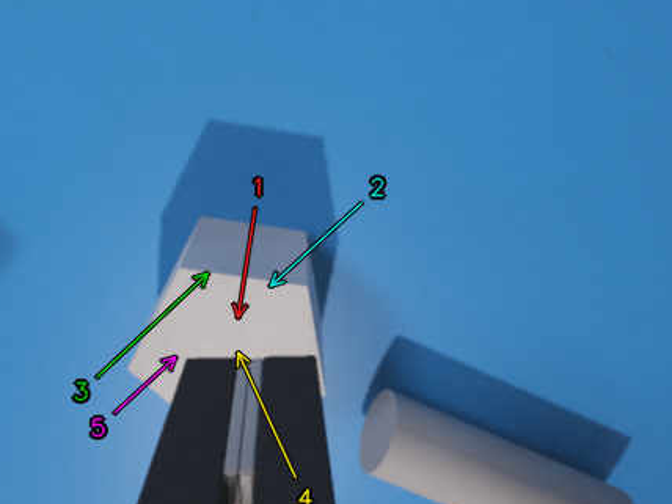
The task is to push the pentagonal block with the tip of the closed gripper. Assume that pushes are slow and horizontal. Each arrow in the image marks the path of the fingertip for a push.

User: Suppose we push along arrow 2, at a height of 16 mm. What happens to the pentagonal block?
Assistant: It slides along with almost no turn.
